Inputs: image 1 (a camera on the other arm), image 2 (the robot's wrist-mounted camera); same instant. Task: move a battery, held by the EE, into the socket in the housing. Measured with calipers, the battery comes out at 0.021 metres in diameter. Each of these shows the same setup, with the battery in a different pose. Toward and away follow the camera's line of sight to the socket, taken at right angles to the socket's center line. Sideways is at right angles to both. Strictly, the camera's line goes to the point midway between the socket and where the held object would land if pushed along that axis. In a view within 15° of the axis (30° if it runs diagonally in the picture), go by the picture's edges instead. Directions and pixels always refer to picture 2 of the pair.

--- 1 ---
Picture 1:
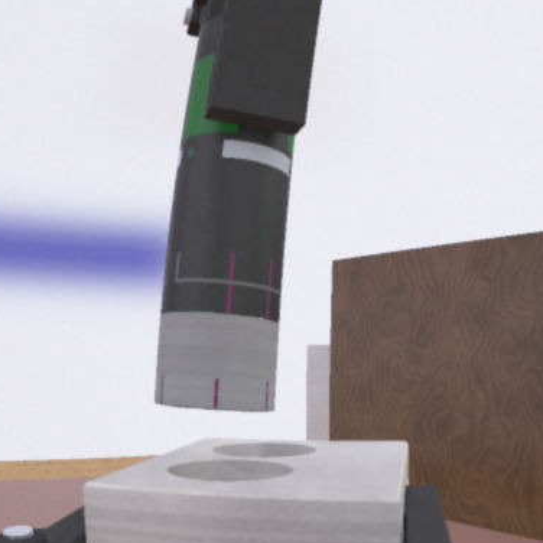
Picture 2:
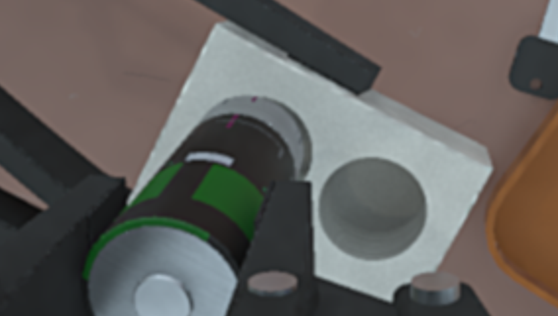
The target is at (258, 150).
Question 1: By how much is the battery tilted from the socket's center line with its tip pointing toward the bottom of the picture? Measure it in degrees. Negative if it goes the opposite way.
-4

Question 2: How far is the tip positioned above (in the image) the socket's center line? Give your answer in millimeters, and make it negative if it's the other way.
+2.6

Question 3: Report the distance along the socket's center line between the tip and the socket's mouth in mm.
10.6 mm

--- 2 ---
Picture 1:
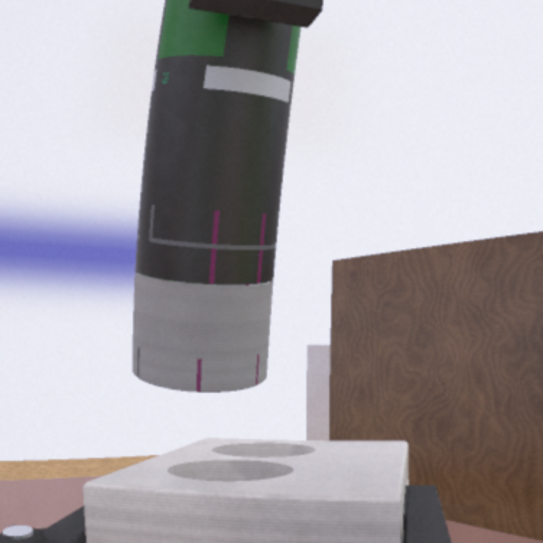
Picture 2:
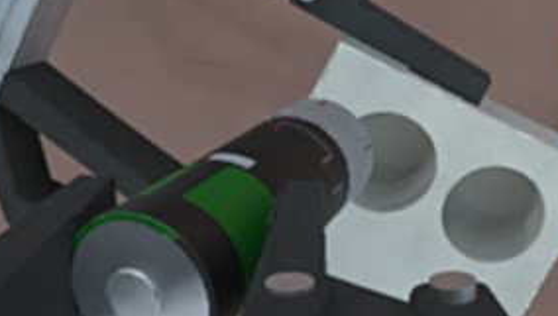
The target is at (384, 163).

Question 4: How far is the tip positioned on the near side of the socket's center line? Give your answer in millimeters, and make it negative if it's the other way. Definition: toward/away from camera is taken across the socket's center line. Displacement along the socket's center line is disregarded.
+5.4

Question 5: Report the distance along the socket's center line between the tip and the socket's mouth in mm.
17.0 mm

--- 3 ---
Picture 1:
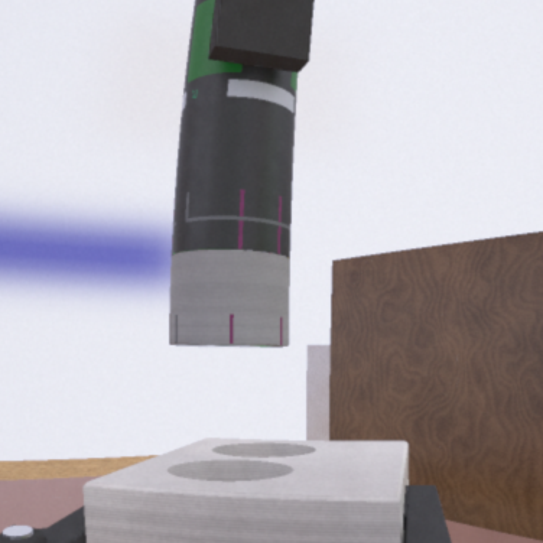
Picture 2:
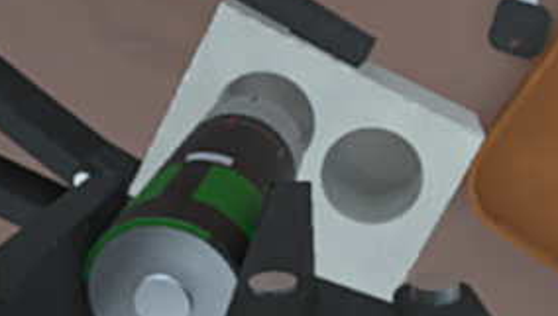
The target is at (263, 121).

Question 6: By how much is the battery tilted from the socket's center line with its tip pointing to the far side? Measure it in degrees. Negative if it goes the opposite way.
0

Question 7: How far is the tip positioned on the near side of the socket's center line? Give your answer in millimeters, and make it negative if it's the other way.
0.0

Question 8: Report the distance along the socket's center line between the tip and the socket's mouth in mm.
21.3 mm
